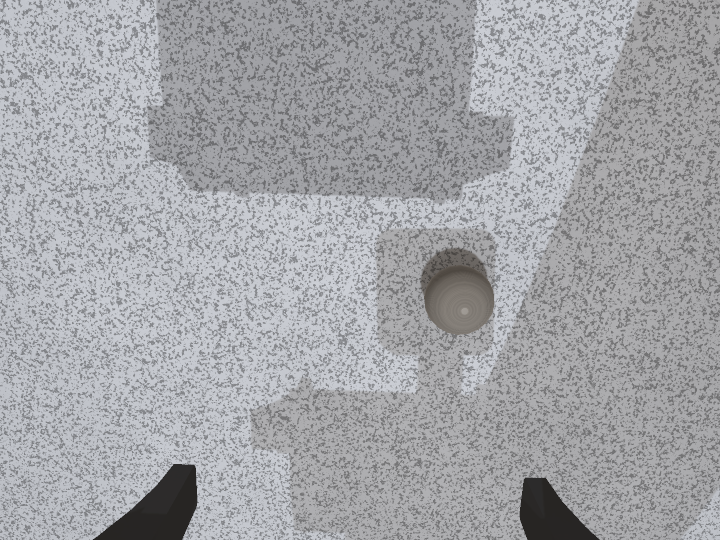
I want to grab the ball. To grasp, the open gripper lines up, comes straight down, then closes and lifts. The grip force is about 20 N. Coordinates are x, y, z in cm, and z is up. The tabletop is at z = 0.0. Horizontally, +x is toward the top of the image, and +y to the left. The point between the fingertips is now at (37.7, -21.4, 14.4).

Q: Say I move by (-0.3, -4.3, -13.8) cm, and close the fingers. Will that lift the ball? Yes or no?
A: Yes

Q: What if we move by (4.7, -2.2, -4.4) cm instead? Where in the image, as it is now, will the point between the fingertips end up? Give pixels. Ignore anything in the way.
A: (445, 225)

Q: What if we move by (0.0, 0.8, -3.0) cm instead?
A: (330, 414)
